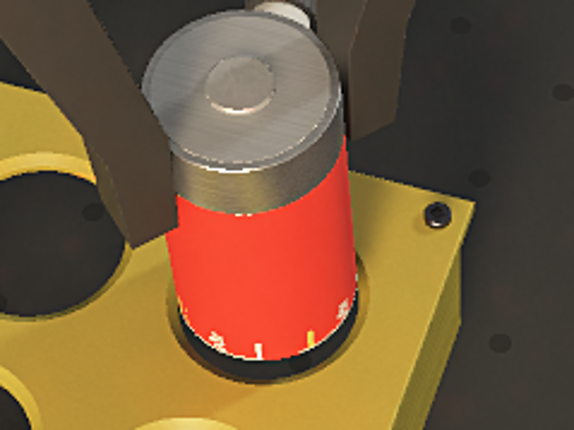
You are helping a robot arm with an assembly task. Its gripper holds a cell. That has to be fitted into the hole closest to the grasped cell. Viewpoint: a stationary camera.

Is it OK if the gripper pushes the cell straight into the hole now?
Yes. It's lined up and straight, so guide it straight in.
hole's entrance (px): [268, 296]
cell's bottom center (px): [266, 283]
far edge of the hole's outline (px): [258, 221]
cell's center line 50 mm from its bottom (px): [245, 126]
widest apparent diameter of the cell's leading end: 181 px
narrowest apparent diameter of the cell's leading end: 151 px
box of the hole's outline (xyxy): [177, 220, 358, 375]
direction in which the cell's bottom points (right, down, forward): [-0.01, 0.57, 0.82]
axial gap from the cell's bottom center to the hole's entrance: 4.4 mm
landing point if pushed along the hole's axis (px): [268, 295]
